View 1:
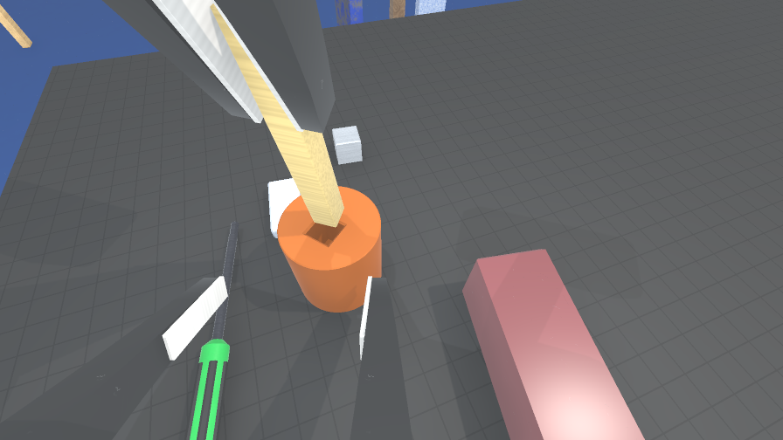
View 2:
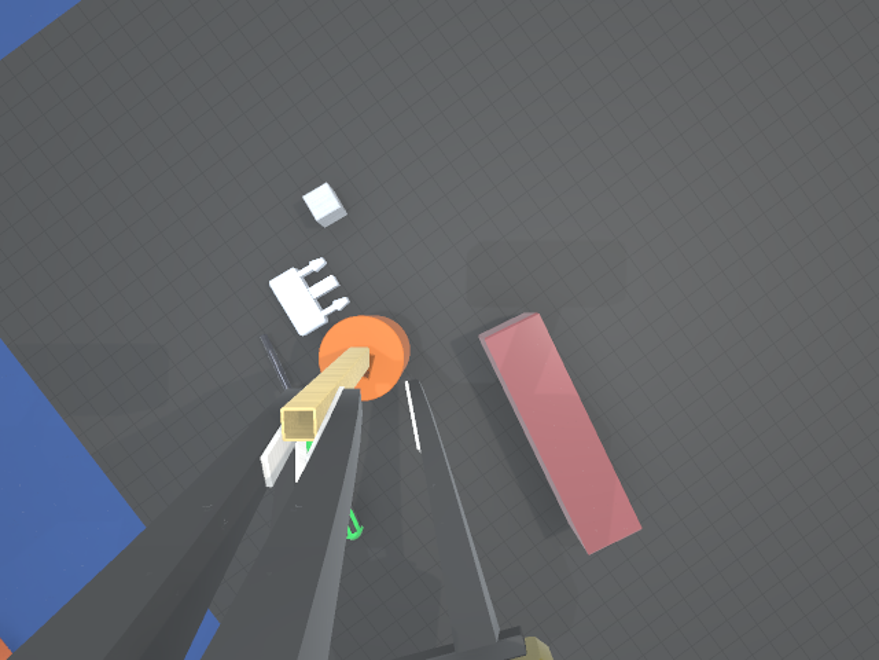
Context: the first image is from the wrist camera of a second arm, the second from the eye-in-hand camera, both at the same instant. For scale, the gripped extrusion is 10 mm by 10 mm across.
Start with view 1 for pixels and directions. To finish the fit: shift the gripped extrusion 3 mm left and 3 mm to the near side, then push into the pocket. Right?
No. Swing the gripped extrusion's rear end 4.6° right and 5.6° to the far side, pivoting on its tip. Roll it 13.9° clockwise, as seen from its rear end. Then make that move, and push it straight in.
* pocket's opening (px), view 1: [324, 228]
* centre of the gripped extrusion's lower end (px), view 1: [329, 214]
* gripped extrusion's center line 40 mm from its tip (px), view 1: [303, 147]
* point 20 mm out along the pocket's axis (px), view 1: [316, 197]
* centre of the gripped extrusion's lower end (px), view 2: [359, 357]
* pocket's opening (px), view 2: [359, 364]
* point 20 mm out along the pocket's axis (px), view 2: [350, 370]
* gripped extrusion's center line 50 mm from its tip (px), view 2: [330, 389]
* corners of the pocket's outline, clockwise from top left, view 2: [350, 350], [373, 356], [367, 378], [345, 372]
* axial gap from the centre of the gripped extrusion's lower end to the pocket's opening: 5 mm
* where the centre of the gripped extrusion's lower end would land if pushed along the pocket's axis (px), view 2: [361, 356]
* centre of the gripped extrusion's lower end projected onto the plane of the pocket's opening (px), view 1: [330, 221]
